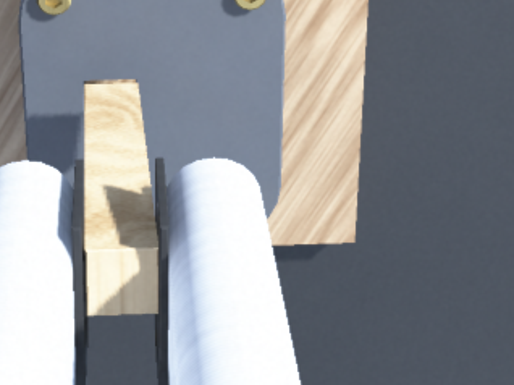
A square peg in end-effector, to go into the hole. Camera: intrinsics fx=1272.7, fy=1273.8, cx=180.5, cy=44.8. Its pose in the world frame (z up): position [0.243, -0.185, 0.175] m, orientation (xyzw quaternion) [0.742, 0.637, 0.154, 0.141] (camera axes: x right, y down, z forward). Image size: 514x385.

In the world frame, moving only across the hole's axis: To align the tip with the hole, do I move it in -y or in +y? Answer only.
-y

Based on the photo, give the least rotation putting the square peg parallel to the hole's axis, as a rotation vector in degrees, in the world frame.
[2, 7, 0]

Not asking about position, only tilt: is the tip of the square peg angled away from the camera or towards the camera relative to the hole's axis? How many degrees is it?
away, 7.2°

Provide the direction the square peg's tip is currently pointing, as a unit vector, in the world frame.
[0.12, -0.04, -0.99]

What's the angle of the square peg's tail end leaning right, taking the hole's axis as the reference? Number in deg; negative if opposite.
1.2

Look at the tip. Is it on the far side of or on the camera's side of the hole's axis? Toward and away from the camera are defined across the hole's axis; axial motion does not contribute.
camera's side

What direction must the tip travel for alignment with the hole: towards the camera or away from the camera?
away
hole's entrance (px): [110, 104]
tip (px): [111, 108]
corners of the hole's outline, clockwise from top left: [82, 80], [136, 79], [137, 126], [84, 128]
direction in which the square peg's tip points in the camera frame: [-0.07, -0.29, 0.96]
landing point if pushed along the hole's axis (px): [111, 87]
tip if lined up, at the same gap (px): [110, 125]
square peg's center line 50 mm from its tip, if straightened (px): [111, 313]
